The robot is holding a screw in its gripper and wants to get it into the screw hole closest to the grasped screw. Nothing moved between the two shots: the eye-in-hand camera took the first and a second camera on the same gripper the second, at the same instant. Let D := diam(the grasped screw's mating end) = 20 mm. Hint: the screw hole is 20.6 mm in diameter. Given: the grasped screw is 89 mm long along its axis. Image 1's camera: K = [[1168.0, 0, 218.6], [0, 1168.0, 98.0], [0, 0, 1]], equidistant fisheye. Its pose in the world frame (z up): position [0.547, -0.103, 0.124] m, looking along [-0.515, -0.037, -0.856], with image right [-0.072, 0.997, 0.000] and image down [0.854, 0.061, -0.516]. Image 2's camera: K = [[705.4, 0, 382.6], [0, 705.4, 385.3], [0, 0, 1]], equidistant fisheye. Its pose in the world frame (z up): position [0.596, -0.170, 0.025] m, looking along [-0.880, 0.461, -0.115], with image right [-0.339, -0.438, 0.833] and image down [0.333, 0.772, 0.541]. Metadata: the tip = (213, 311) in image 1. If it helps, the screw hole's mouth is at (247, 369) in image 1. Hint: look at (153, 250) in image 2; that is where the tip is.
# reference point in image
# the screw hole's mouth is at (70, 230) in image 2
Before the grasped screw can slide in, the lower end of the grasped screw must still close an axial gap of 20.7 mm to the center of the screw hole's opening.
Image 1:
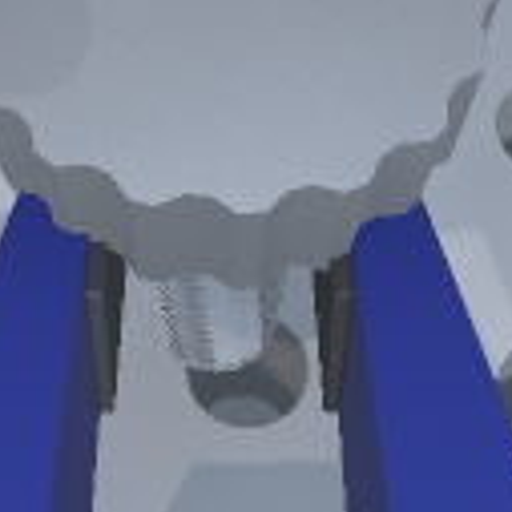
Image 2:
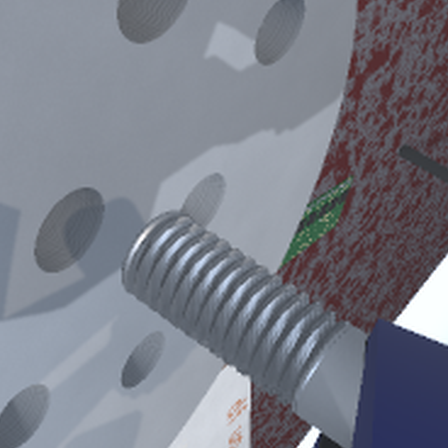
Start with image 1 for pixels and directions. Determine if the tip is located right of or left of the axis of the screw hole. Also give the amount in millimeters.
left, 5.8 mm

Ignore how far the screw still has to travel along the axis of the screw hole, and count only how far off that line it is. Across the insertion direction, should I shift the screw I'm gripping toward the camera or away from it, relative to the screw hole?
I should shift it toward the camera.

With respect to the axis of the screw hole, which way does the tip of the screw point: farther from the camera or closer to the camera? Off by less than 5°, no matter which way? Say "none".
none
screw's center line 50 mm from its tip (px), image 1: (217, 163)
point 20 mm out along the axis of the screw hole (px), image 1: (250, 329)
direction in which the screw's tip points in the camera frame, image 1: [-0.02, 0.50, 0.86]
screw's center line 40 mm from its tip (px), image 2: (312, 361)
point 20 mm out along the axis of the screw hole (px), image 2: (136, 276)
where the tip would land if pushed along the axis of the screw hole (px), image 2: (84, 205)
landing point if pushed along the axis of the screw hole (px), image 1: (213, 354)

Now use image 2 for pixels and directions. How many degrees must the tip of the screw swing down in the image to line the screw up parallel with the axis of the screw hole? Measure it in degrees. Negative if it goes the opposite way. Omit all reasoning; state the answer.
1
